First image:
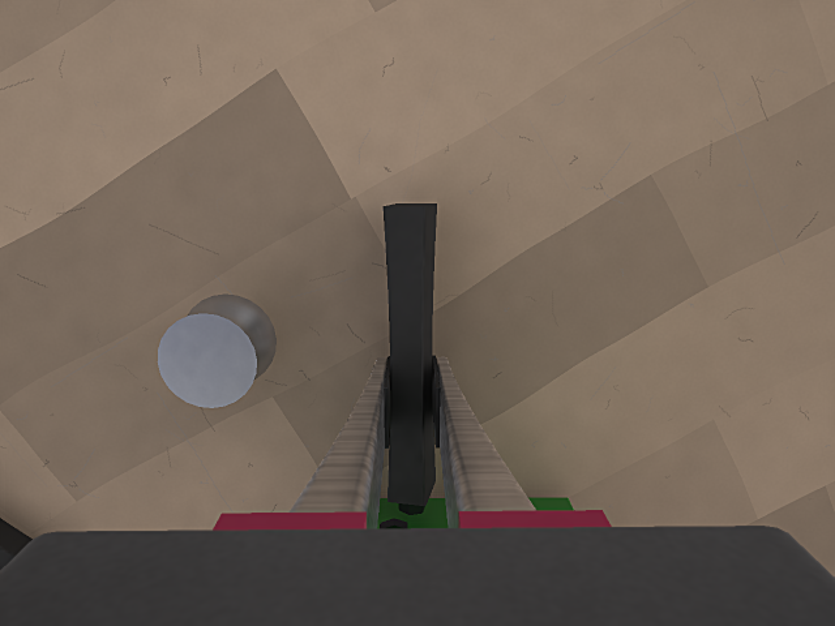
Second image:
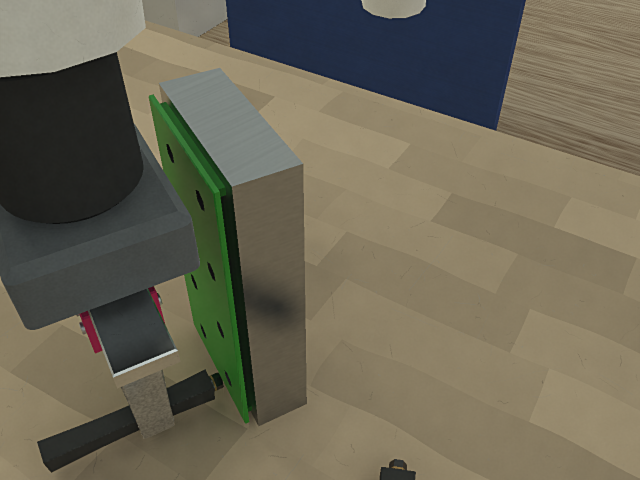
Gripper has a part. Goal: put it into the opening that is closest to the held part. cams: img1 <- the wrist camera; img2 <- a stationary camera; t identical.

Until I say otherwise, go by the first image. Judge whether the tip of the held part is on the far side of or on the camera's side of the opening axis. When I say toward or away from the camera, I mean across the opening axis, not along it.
far side
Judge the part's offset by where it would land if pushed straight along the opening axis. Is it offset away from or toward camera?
Away
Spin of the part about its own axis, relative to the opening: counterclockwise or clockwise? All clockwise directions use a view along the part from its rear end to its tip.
clockwise
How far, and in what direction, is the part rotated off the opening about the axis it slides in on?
13 degrees clockwise
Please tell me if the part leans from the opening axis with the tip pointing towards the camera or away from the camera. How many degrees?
towards, 1 degree
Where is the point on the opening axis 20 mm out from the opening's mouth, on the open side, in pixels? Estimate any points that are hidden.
(393, 450)
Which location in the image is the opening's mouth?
(393, 527)
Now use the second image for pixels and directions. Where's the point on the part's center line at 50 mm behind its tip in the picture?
(105, 430)
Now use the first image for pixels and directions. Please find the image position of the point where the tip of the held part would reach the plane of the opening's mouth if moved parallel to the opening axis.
(412, 515)
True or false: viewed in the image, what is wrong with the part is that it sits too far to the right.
True
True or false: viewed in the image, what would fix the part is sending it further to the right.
False
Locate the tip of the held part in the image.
(412, 508)
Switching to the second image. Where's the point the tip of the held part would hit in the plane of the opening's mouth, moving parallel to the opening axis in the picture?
(225, 377)
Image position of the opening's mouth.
(228, 378)
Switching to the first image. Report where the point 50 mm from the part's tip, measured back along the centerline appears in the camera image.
(411, 311)
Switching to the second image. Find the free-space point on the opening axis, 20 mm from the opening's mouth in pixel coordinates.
(182, 398)
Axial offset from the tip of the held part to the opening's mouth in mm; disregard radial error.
1.9 mm
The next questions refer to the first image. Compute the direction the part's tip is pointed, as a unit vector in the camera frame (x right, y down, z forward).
[0.00, 0.97, 0.22]
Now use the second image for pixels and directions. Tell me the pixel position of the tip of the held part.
(221, 379)
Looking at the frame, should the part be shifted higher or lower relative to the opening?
Lower
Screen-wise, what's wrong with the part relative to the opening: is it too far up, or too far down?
It's too far up on the screen.
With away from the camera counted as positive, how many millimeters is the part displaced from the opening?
6.8 mm
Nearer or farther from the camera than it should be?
farther
